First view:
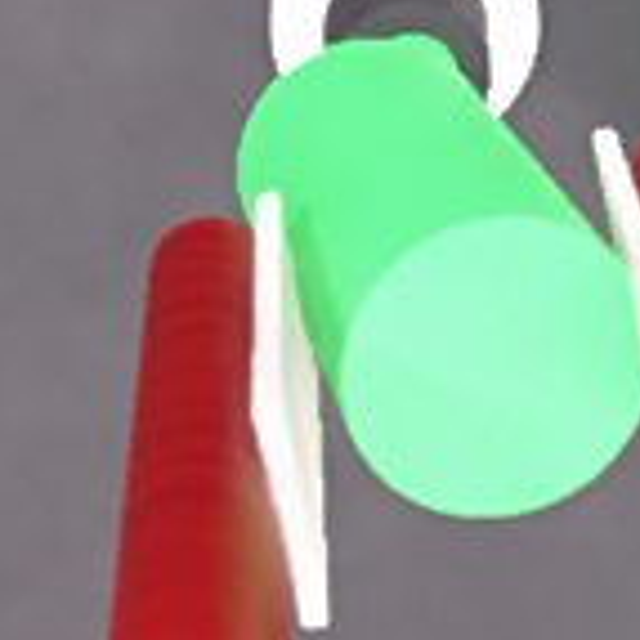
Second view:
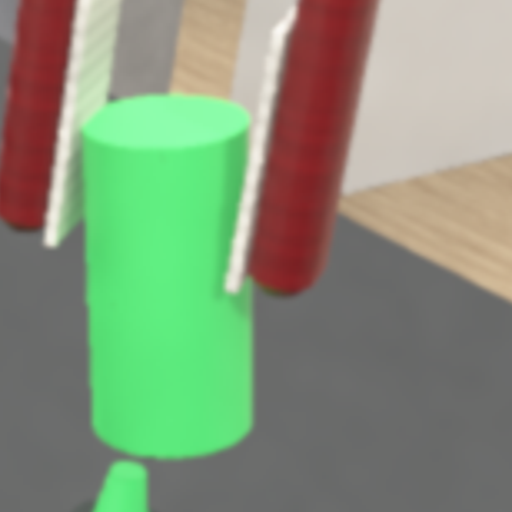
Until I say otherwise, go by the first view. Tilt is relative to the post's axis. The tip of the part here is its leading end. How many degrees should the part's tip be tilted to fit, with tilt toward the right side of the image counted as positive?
10.1°

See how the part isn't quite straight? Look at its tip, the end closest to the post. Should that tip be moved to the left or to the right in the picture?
Right

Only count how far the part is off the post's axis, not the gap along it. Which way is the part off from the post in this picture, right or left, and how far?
Left, 4.0 mm
